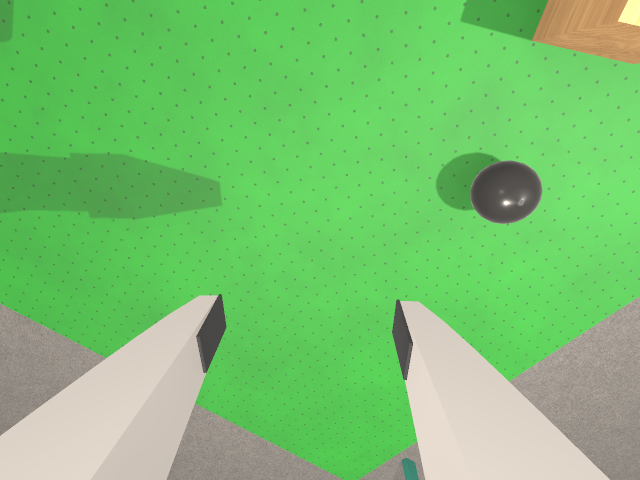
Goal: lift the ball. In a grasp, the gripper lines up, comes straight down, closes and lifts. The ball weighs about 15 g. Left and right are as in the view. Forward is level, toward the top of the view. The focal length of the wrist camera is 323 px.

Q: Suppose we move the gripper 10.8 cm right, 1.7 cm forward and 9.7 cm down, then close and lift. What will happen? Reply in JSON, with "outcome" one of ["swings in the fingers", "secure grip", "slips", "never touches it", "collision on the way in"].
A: {"outcome": "secure grip"}

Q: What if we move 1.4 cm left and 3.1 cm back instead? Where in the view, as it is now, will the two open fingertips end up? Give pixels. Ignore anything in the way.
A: [197, 376] and [347, 381]

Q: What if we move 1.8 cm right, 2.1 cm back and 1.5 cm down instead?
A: [286, 330] and [428, 335]

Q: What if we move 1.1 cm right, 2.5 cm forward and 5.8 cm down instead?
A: [277, 189] and [400, 191]

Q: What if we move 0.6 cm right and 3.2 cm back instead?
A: [250, 379] and [401, 385]

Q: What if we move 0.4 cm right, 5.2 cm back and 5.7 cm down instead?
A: [272, 321] and [373, 324]

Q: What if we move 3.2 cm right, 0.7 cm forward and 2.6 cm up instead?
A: [313, 355] and [542, 362]
